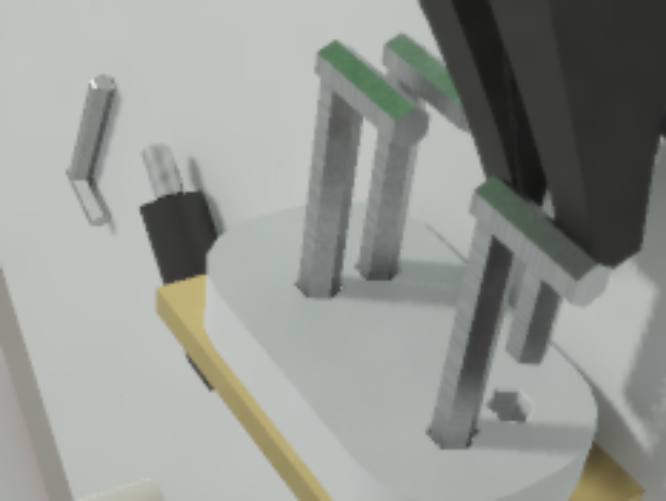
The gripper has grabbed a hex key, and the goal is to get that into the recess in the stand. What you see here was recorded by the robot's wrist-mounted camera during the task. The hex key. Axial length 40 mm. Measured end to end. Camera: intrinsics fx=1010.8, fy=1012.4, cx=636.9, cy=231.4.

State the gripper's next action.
It's lined up and straight, so guide it straight in.
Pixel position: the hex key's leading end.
(525, 352)
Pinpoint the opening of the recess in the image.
(511, 404)
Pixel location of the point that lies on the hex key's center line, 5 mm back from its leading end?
(534, 320)
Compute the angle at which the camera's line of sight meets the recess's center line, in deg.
47
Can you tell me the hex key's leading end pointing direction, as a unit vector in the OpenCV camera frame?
[-0.27, 0.81, 0.53]
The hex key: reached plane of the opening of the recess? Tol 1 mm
no
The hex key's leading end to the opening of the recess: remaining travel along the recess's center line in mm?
8.4 mm
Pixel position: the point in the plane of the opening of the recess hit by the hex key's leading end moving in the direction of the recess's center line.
(511, 404)
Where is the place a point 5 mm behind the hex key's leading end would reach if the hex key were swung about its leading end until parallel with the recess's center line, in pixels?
(534, 320)
